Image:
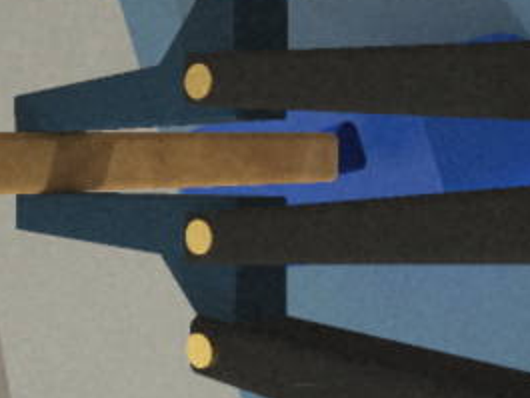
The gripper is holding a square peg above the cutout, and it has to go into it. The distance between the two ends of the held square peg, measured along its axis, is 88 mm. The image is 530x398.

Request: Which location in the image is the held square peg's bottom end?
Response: (316, 157)

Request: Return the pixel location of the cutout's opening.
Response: (342, 148)

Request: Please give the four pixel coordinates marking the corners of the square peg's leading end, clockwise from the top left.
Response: (296, 133), (338, 131), (337, 181), (296, 181)

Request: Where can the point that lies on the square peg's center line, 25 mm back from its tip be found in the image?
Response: (233, 158)

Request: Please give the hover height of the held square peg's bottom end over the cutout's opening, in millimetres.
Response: 10

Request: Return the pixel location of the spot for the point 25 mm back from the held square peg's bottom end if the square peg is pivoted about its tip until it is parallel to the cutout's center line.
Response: (227, 185)

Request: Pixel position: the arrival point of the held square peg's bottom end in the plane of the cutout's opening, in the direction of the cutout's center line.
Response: (349, 146)

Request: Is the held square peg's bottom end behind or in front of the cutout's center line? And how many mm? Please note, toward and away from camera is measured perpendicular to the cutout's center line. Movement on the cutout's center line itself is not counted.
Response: 2 mm in front

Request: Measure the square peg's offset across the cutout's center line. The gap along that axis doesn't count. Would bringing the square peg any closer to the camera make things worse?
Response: Yes

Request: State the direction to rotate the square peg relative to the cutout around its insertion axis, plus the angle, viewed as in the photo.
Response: counterclockwise, 12°

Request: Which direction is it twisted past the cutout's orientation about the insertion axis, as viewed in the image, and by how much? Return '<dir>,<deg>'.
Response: clockwise,12

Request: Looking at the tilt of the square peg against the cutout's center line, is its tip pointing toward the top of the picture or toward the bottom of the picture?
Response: Down

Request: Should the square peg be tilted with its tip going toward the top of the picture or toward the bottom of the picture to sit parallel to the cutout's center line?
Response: Up

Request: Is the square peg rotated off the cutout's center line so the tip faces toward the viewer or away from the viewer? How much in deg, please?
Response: 8° away

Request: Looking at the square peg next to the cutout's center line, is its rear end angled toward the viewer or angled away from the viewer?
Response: Toward
